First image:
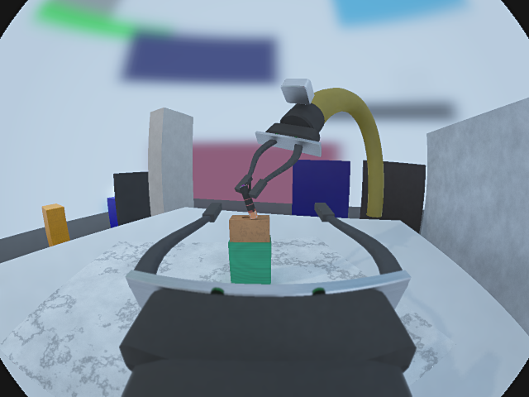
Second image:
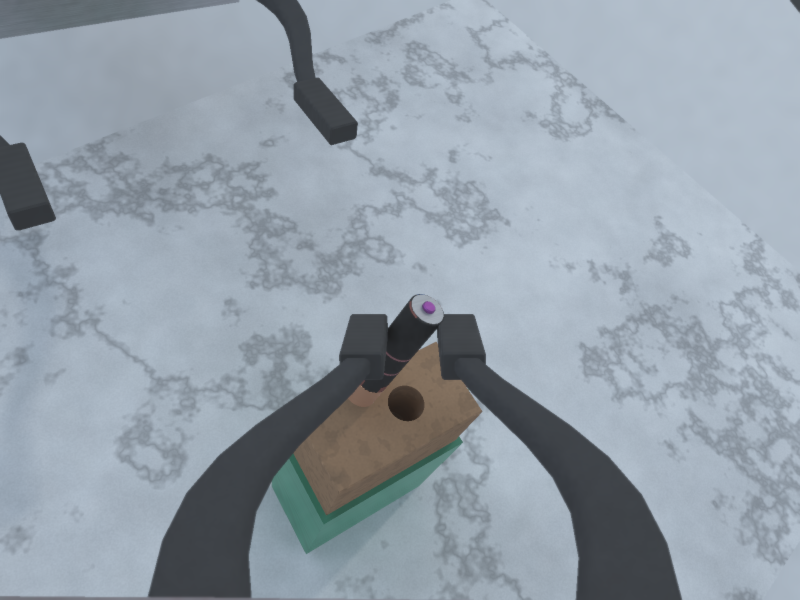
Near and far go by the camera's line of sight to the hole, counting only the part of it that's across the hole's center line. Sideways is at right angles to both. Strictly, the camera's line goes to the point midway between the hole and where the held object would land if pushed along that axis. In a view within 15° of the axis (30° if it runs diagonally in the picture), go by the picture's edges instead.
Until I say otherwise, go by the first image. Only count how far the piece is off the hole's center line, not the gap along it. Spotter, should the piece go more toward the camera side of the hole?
No
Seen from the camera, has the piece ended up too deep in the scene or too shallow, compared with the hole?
Too shallow
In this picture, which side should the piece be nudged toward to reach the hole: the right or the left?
It should be nudged toward the left.
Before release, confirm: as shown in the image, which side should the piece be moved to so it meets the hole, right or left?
Left
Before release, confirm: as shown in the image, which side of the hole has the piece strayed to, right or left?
Right
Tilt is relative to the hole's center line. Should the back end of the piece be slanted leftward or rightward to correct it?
It should be slanted rightward.
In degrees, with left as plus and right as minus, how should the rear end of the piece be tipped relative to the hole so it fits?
-18°
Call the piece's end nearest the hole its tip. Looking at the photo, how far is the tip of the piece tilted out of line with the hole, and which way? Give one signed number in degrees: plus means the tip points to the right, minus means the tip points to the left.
18°
